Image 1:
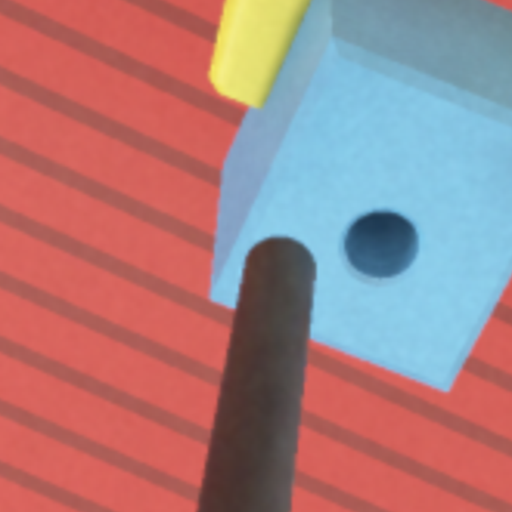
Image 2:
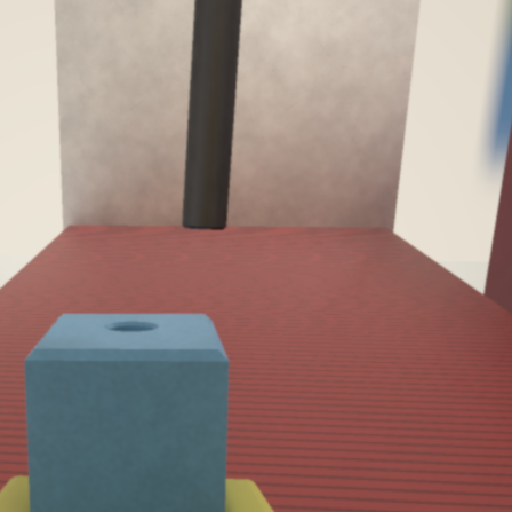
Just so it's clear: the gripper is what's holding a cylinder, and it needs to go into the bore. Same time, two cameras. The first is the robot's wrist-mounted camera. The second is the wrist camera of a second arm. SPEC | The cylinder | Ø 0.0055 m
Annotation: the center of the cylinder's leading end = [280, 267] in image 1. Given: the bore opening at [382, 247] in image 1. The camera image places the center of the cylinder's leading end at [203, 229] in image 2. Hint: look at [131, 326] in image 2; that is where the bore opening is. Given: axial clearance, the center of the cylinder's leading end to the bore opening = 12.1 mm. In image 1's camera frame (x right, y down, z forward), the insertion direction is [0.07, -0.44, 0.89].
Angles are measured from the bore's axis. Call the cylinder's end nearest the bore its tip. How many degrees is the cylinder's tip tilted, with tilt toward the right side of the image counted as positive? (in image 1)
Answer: 3°

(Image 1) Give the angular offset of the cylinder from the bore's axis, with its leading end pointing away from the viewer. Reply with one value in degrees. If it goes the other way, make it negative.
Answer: 0

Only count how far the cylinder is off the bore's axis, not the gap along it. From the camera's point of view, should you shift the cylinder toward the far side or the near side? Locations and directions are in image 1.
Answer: The far side

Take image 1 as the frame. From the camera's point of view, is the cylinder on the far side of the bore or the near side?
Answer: The near side

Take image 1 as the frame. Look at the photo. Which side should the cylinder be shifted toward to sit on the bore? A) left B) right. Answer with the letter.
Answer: B

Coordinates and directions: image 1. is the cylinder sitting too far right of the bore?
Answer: no

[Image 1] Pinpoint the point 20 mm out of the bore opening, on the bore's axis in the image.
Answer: [392, 360]

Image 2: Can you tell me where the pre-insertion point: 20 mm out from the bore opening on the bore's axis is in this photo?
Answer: [130, 162]

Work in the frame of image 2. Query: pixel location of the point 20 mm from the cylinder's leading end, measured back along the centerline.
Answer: [215, 54]

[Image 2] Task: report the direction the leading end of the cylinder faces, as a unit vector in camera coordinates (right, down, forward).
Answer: [-0.04, 0.98, 0.19]

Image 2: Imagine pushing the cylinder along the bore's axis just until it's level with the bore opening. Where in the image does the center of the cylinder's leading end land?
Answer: [202, 326]

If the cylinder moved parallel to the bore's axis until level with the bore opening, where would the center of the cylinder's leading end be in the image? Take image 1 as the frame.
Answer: [281, 204]
